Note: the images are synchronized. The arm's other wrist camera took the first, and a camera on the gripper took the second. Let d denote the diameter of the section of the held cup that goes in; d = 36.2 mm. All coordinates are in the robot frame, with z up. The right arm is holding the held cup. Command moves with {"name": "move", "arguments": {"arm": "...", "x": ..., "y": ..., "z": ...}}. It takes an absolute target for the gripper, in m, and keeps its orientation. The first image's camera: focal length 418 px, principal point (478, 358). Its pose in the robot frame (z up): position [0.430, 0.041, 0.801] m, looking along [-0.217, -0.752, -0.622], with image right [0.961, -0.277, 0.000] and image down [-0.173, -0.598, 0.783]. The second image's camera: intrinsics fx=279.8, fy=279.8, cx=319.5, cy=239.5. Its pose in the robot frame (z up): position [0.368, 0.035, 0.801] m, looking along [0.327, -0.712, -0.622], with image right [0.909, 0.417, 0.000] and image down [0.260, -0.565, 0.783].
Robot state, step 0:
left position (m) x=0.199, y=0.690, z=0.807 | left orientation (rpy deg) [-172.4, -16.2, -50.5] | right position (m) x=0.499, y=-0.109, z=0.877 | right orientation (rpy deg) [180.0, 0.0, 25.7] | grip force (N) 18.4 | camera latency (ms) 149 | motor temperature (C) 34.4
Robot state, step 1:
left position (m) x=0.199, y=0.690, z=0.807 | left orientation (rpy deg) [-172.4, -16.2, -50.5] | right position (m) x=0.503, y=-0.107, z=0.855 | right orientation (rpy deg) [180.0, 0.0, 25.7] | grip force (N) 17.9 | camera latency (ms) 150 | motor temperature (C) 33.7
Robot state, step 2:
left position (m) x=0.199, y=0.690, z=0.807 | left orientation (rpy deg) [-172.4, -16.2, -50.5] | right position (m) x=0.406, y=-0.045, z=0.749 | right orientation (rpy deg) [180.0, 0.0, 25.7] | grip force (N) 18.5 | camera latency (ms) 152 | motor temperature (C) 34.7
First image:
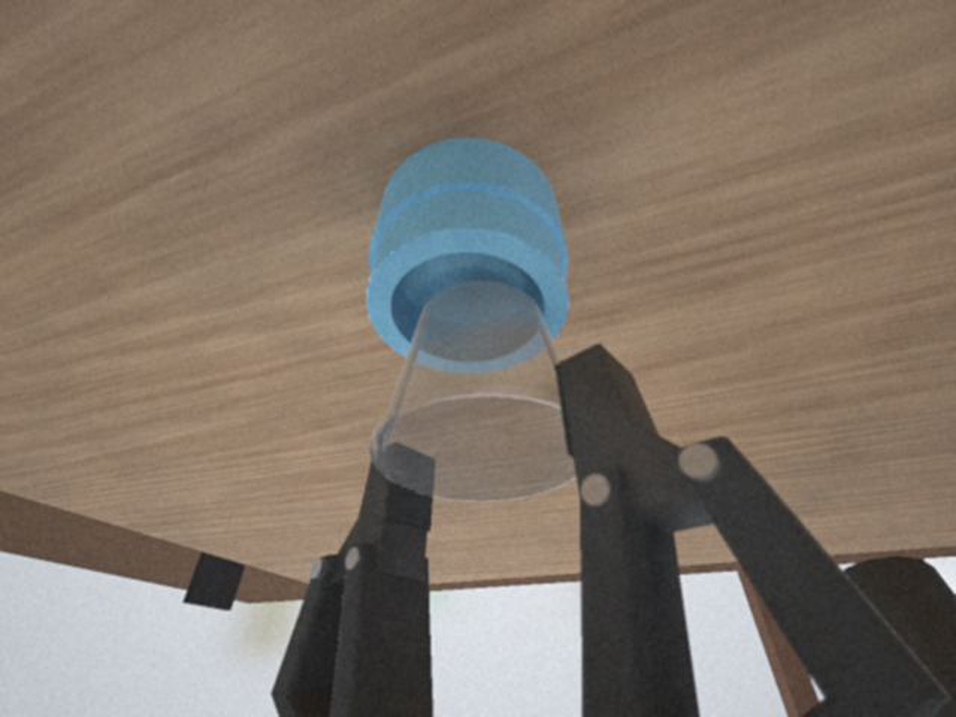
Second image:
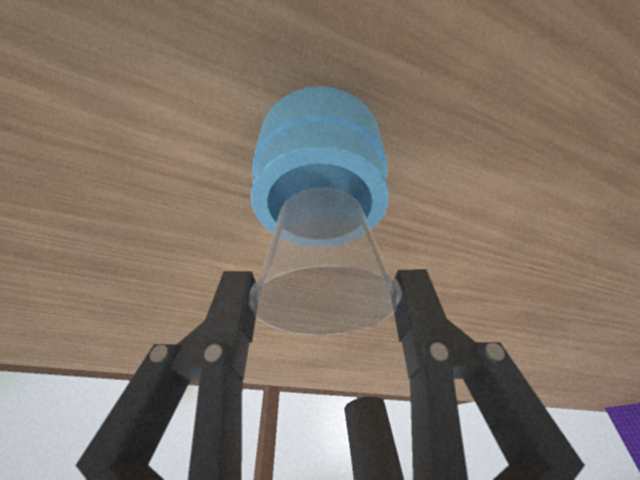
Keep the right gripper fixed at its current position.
{"name": "move", "arguments": {"arm": "right", "x": 0.406, "y": -0.045, "z": 0.749}}
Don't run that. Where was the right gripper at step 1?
x=0.503, y=-0.107, z=0.855
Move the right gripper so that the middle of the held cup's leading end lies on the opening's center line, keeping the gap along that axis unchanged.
{"name": "move", "arguments": {"arm": "right", "x": 0.403, "y": -0.041, "z": 0.749}}
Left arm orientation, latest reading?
[-172.4, -16.2, -50.5]
